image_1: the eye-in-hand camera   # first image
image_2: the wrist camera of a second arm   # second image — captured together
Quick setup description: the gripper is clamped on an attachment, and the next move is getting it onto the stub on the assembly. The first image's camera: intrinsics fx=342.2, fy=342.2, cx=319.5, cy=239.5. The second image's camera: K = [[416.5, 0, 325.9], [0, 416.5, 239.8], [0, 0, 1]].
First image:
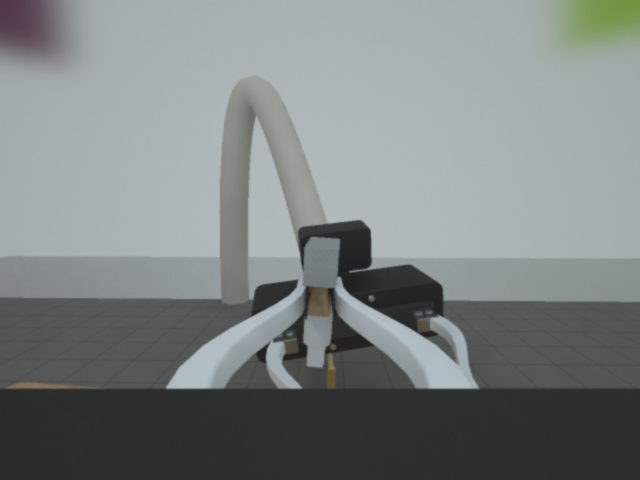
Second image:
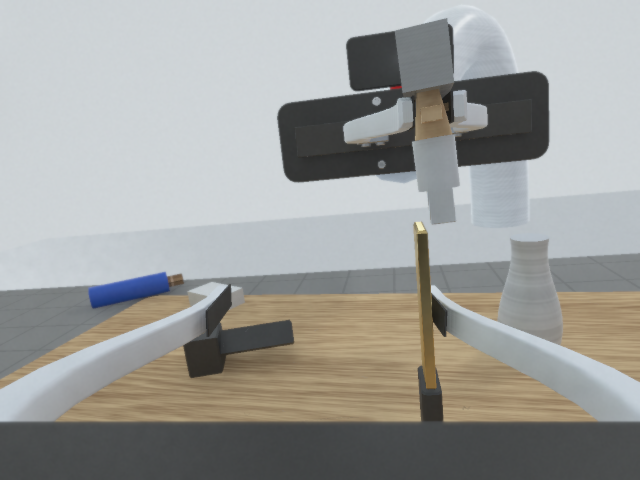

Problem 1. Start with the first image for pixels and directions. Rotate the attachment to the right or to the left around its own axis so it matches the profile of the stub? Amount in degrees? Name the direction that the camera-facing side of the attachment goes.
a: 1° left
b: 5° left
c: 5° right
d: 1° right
c
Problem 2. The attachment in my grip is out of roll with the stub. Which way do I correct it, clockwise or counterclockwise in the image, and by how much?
Counterclockwise, by 5°.
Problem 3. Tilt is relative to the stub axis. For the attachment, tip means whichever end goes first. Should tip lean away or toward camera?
toward
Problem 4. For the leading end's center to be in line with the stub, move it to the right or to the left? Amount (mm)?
7.2 mm right
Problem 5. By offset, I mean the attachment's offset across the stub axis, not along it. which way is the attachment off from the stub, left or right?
left
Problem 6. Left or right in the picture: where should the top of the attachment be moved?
Left
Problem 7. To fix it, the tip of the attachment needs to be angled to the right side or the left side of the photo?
It needs to be angled to the right side.
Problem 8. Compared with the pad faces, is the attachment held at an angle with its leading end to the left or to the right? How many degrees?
3° left
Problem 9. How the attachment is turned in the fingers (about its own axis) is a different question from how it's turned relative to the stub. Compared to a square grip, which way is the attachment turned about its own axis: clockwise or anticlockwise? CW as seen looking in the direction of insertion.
Clockwise
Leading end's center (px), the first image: (316, 356)
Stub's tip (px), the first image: (331, 359)
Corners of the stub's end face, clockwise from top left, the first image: (328, 353), (333, 353), (334, 367), (328, 367)
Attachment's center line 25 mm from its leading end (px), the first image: (319, 307)
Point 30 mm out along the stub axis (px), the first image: (331, 299)
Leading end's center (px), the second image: (442, 219)
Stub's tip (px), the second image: (419, 225)
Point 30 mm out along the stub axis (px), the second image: (414, 132)
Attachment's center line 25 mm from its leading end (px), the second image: (432, 141)
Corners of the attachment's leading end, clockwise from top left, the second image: (429, 216), (451, 213), (456, 221), (431, 225)
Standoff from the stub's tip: 1.7 mm
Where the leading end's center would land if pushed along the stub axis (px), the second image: (442, 224)
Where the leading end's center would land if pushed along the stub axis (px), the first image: (316, 359)
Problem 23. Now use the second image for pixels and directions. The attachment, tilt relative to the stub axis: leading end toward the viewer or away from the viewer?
Toward
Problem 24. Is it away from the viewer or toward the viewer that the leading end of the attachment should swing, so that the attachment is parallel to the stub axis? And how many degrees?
3° away
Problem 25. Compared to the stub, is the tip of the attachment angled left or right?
Right.
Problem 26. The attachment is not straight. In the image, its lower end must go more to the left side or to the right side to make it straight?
left
